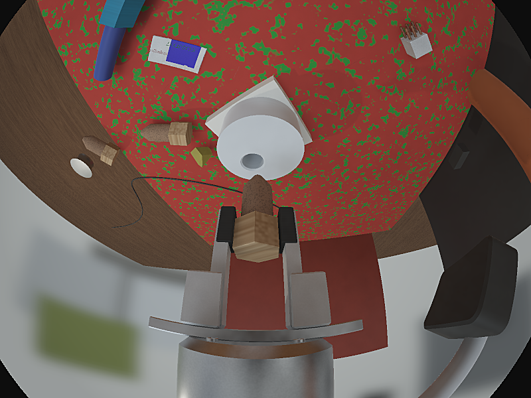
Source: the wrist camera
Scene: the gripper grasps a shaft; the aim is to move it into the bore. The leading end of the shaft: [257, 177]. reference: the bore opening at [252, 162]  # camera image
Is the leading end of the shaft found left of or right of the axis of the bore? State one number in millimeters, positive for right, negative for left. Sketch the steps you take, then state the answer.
Tip at [257, 177], bore at [252, 162]
Gap along the axis ≈ 38.5 mm
Pushed straight in, it lands at [258, 146]
Its miss has a component of 4.9 px right
Scale that way ≈ 1.04 px/mm
Offset = 4.9 / 1.04 = 4.7 mm
=> 4.7

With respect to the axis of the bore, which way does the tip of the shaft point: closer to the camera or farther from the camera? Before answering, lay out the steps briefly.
If it were straight, the shaft would be seen about 50° from end-on
It's seen about 44° from end-on
Its rear end leans 50 - 44 = 6° closer to the camera, so its tip points farther from the camera
=> Farther

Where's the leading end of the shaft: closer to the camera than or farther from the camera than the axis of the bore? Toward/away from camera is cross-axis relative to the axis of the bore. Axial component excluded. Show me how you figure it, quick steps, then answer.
Tip at [257, 177], bore at [252, 162]
Gap along the axis ≈ 38.5 mm
Pushed straight in, it lands at [258, 146]
Its miss has a component of 16.4 px closer to the camera
Scale that way ≈ 0.76 px/mm
Offset = 16.4 / 0.76 = 21.6 mm
=> Closer

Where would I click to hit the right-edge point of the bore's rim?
[263, 163]

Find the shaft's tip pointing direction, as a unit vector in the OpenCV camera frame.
[0.00, -0.76, 0.65]

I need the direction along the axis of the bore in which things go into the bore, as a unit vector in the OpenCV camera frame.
[0.01, -0.82, 0.57]

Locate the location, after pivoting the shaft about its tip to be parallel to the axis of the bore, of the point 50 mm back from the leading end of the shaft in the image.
[256, 237]
